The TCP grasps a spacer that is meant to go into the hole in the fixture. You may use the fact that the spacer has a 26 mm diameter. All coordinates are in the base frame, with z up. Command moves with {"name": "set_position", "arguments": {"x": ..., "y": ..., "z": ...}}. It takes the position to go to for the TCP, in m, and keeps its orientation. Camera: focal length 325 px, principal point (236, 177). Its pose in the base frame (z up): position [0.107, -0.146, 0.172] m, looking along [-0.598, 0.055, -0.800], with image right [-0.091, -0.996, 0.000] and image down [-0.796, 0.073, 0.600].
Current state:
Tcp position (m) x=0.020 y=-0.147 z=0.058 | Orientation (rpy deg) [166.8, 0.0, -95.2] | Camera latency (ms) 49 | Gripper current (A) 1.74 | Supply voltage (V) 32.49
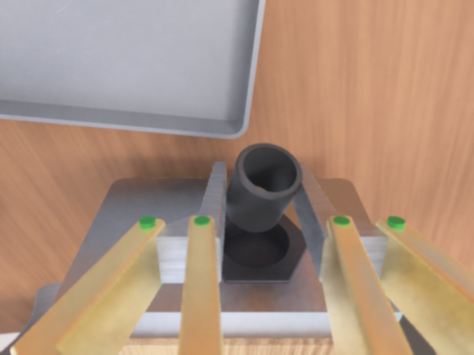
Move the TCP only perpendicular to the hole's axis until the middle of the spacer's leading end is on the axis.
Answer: {"name": "set_position", "arguments": {"x": 0.020, "y": -0.148, "z": 0.067}}
